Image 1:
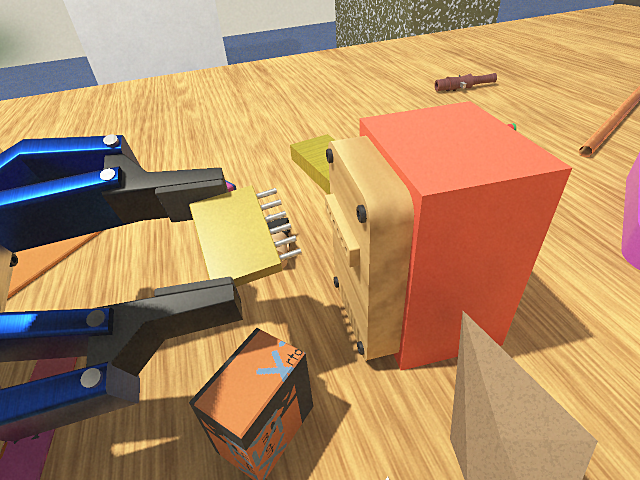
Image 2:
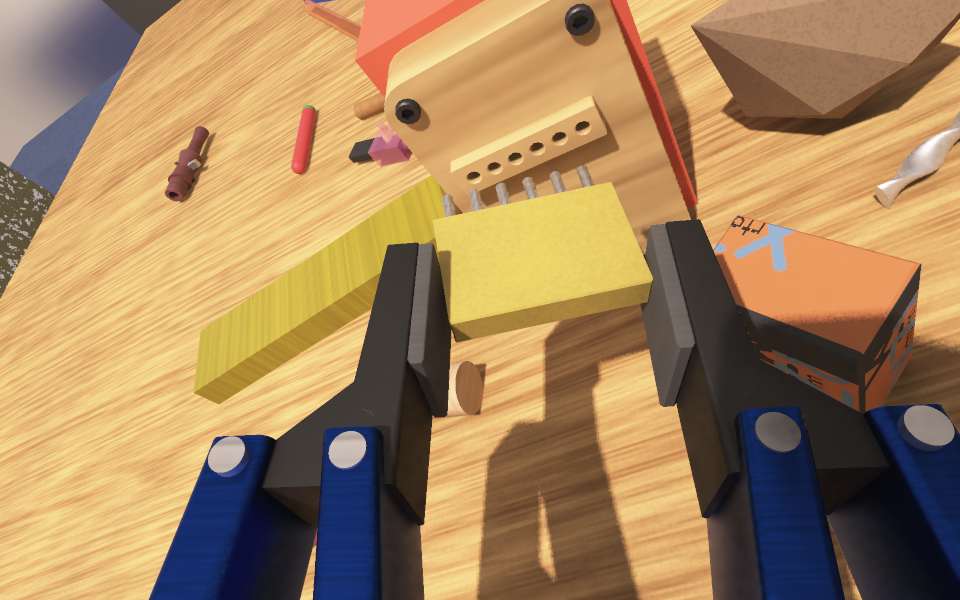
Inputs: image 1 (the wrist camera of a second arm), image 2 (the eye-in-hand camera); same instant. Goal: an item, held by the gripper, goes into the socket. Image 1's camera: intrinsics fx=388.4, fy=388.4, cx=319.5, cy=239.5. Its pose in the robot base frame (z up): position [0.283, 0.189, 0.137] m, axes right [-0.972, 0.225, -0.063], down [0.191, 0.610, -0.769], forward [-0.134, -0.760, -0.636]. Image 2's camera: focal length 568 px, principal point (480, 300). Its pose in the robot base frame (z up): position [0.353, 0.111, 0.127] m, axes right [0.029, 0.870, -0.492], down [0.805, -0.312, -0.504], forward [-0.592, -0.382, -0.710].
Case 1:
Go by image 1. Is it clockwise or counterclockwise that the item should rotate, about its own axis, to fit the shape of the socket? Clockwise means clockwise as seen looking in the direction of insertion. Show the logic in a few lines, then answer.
Across its leading end, its midline runs from (275, 189) to (301, 253)
Matched to the socket, that would run from (278, 199) to (299, 243)
So it's rolled about 22° clockwise
Final answer: counterclockwise
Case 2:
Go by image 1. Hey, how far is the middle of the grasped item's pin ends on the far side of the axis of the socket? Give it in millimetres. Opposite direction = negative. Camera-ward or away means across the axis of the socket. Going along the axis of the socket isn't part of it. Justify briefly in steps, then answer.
Image 1: leading end at (288, 219), socket at (336, 228)
Image 2: leading end at (514, 183), socket at (526, 154)
Let g be the gap along the axis, d the offset away from image 1's camera, and s the offset downward in image 1
s ≈ -6.2 mm
In image 1 it looks 15.2 mm out along the axis: 0.98 g + 0.18 d = 15.2
In image 2 it looks 5.0 mm out along the axis: 0.64 g + 0.65 d + 0.41 s = 5.0
Solving: g = 16.3 mm, d = -4.5 mm
Final answer: -4.5
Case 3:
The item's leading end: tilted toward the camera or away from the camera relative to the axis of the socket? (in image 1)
away
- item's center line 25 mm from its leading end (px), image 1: (214, 243)
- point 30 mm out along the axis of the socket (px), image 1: (251, 245)
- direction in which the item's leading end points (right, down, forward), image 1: [0.93, -0.32, 0.17]
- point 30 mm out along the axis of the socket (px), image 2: (539, 263)
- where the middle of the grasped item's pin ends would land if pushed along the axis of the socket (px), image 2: (509, 128)
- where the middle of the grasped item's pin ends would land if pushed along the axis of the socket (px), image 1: (335, 210)
